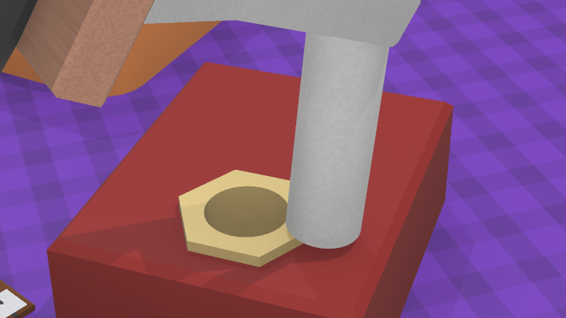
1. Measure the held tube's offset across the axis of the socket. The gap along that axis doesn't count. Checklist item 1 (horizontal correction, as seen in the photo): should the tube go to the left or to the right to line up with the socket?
Left
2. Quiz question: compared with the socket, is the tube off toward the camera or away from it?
Toward it
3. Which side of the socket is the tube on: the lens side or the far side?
the lens side
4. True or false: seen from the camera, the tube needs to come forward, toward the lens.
False
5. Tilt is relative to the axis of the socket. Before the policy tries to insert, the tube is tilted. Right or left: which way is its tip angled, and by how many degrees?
Left, 5 degrees
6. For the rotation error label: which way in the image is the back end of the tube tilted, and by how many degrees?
Right, 5°
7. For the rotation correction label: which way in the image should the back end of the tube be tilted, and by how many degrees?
Left, 5°
